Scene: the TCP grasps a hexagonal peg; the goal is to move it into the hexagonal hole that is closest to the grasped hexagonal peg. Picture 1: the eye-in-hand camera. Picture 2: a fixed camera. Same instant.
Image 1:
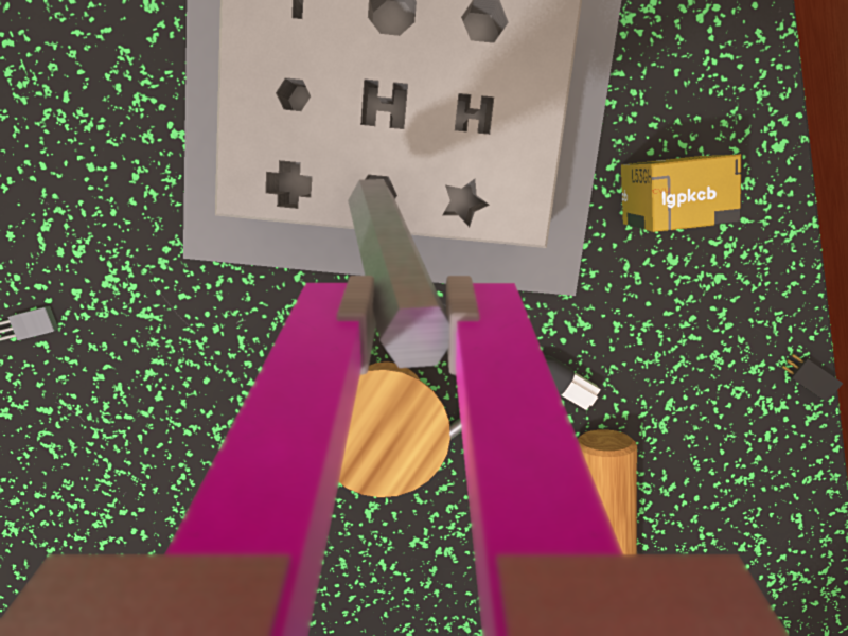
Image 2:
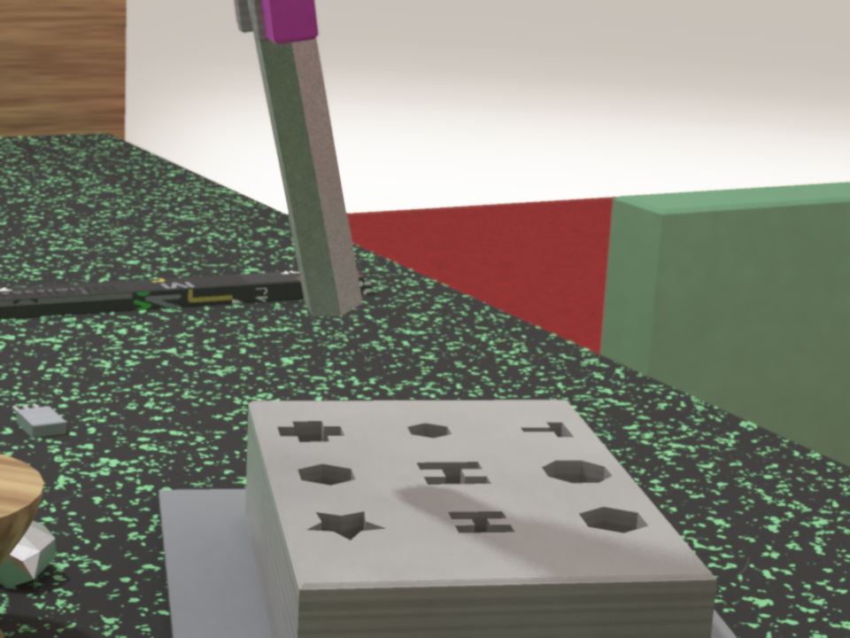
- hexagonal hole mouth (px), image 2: [326, 474]
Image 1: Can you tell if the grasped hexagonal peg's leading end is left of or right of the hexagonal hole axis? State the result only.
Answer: right
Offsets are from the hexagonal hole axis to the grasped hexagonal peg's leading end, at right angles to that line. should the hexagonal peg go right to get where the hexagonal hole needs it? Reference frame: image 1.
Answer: no
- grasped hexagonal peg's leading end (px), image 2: [333, 303]
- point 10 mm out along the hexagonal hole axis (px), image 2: [328, 437]
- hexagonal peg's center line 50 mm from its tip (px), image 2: [299, 117]
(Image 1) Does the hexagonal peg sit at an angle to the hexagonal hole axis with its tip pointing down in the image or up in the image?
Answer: up
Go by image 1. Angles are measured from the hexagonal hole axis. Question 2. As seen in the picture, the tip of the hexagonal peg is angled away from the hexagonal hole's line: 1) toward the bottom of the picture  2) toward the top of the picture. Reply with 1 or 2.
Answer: 2
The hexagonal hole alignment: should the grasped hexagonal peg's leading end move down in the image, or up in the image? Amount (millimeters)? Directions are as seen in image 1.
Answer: up, 0.1 mm
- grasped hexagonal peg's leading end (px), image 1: [371, 199]
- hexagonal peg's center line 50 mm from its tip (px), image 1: [391, 257]
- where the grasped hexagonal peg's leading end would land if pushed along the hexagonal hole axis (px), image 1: [378, 193]
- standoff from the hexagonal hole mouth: 45.6 mm
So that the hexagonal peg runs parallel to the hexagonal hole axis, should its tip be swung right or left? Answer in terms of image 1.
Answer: right
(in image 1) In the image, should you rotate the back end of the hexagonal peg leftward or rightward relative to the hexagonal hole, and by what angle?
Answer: Leftward, 9°
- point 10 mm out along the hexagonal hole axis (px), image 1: [375, 194]
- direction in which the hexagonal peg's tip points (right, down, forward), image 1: [-0.17, -0.45, 0.87]
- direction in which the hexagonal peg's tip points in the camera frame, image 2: [0.14, 0.88, 0.46]
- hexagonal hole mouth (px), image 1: [376, 193]
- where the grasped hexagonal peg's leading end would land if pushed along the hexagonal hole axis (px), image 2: [326, 475]
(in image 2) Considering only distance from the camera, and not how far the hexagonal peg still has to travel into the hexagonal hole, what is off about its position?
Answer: It is too close to the camera
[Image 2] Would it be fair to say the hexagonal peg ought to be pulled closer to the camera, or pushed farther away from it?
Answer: pushed
